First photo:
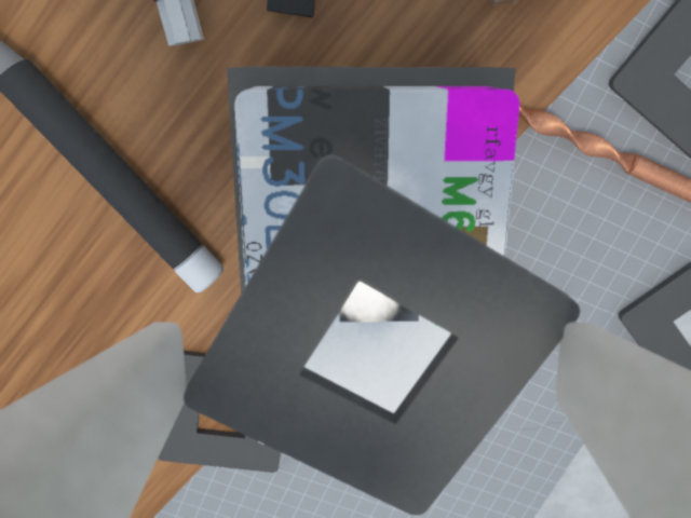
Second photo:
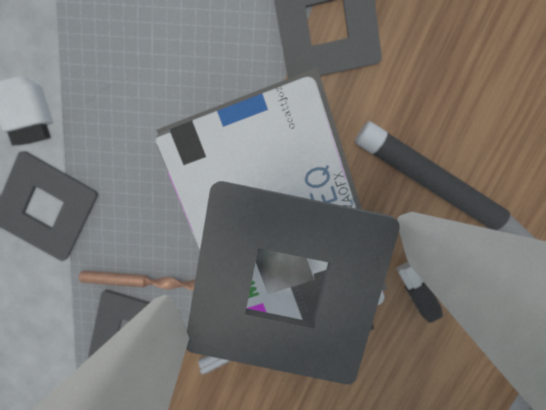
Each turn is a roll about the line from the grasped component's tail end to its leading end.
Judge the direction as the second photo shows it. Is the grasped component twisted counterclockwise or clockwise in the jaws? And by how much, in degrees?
Clockwise, 31 degrees
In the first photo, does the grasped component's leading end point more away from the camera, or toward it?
Away
